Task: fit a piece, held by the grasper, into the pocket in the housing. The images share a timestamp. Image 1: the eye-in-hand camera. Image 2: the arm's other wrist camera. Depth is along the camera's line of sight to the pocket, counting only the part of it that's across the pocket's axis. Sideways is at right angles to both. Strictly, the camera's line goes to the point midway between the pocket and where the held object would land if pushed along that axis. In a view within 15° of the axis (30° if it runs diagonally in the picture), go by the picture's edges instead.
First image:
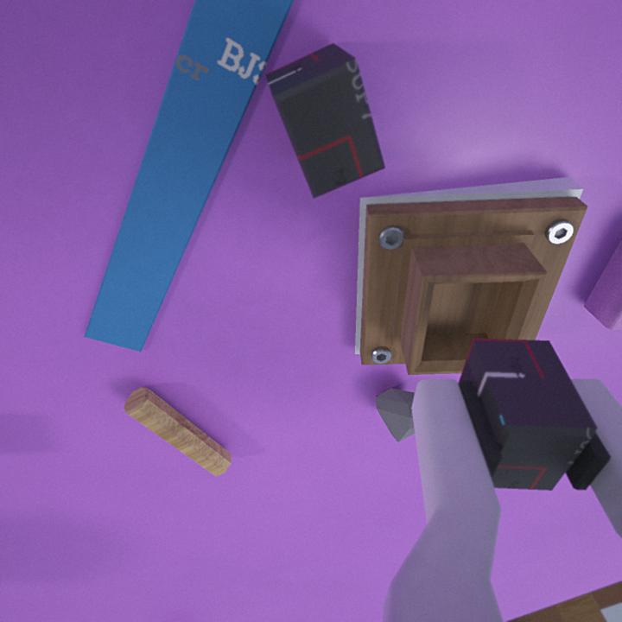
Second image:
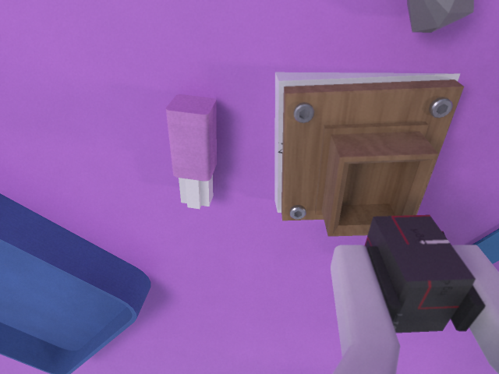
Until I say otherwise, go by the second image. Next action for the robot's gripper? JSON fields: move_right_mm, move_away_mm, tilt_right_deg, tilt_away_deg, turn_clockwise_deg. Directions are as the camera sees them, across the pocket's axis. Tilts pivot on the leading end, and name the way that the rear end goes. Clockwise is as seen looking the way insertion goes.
{"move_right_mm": 1.3, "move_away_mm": -1.3, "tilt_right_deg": -3, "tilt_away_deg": 0, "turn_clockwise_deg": -2}
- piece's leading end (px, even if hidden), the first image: (496, 369)
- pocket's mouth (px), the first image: (471, 329)
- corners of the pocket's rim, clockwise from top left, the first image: (436, 289), (527, 286), (501, 364), (422, 366)
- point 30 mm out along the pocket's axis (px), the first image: (520, 439)
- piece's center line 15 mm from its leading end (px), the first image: (520, 431)
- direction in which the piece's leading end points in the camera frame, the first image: [0.05, -0.64, 0.76]
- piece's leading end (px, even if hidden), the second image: (390, 239)
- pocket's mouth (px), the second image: (378, 200)
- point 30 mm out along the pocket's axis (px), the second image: (417, 285)
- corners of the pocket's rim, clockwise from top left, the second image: (350, 167), (423, 165), (401, 228), (339, 230)
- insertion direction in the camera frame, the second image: [0.00, -0.63, 0.78]
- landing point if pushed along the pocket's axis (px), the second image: (374, 204)
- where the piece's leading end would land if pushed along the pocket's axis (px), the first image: (475, 324)

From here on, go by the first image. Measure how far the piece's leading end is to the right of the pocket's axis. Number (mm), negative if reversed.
1.3

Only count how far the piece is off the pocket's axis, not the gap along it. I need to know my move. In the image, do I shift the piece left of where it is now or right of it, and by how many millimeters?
Left of it, 1.3 mm
